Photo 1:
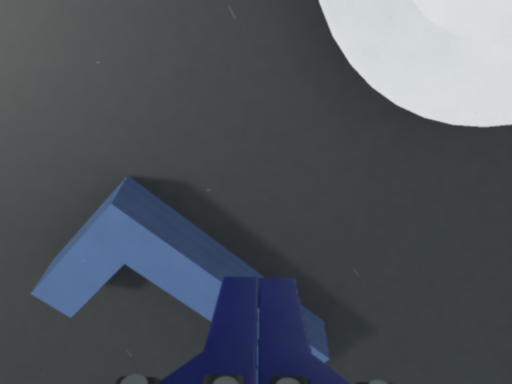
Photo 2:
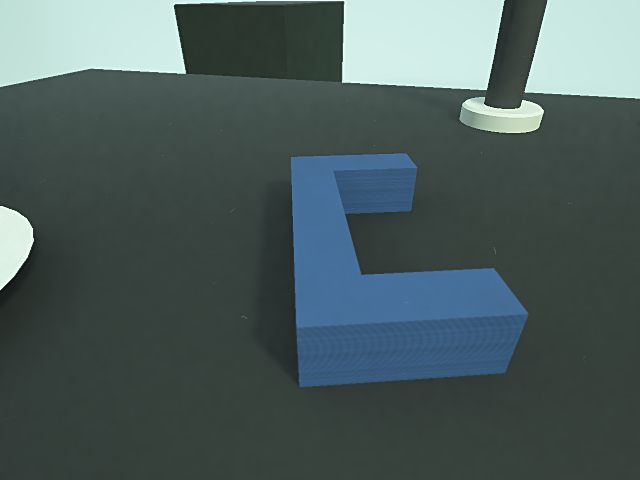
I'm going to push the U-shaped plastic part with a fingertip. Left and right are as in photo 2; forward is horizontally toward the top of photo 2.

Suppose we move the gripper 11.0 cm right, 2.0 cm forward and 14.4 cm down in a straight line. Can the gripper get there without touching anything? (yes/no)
no
